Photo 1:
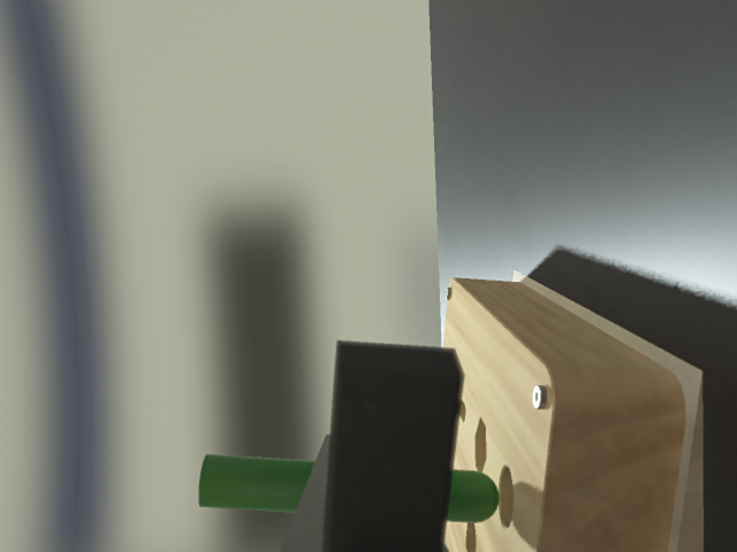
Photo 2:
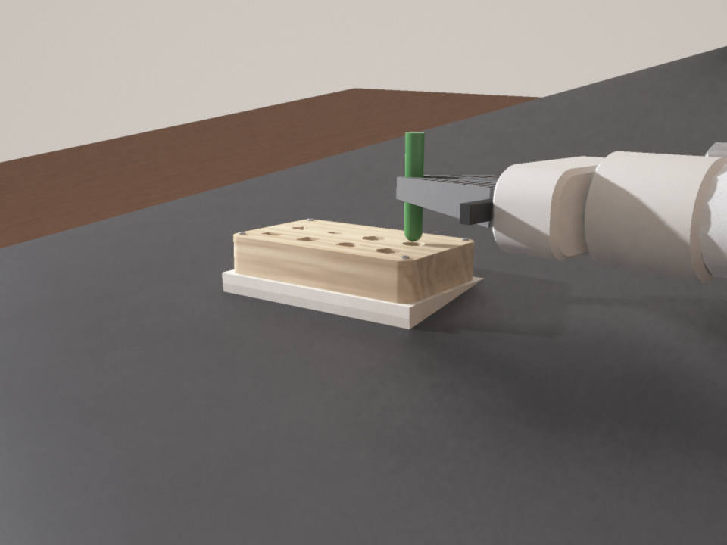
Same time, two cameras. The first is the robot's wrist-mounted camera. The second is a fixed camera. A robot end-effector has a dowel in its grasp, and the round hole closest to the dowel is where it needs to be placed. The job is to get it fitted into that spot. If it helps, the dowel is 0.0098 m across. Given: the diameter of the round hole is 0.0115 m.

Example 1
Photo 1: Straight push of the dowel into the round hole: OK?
Yes. It's lined up and straight, so push it straight in.
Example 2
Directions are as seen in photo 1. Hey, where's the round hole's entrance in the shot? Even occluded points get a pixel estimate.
x=505, y=496
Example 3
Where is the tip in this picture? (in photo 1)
x=498, y=498
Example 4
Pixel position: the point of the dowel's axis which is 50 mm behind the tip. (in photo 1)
x=241, y=482
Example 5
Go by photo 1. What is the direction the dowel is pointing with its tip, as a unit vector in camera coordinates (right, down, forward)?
[1.00, 0.07, 0.03]
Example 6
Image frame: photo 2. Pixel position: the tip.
x=413, y=241
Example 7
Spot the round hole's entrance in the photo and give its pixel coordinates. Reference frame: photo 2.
x=413, y=243
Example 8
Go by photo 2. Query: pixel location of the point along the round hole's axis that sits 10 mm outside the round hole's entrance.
x=414, y=225
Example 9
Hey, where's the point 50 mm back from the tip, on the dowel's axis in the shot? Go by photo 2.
x=414, y=146
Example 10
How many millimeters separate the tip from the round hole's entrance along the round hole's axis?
1.4 mm
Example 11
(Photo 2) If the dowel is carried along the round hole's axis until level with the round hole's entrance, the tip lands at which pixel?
x=413, y=243
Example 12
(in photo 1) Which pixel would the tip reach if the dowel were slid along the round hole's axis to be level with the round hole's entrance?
x=505, y=498
